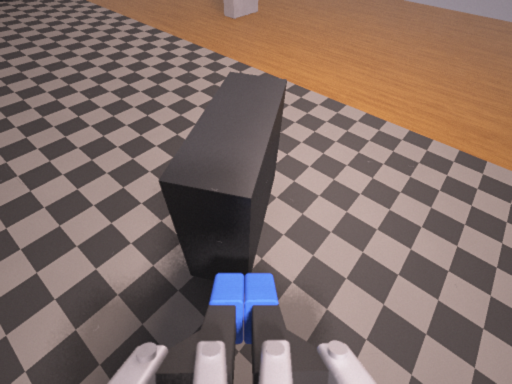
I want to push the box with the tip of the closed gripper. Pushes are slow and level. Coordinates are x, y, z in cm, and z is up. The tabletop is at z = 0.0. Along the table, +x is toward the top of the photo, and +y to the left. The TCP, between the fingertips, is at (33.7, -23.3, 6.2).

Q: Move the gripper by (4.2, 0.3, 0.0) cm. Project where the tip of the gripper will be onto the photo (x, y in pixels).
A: (239, 207)

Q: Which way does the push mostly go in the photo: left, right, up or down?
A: up

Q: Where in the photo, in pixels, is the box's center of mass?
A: (238, 178)

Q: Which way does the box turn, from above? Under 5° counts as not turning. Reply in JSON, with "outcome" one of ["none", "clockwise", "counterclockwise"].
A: {"outcome": "none"}

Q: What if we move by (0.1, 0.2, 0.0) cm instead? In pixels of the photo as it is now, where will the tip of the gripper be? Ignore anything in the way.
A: (238, 290)

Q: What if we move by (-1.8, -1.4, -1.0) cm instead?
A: (279, 351)

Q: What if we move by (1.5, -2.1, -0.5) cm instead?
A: (293, 264)

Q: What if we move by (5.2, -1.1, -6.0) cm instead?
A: (261, 250)

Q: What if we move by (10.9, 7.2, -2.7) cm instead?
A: (151, 156)

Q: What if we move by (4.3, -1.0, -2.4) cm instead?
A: (262, 233)

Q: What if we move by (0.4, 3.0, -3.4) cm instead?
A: (182, 309)

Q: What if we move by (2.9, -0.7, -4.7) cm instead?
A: (256, 274)
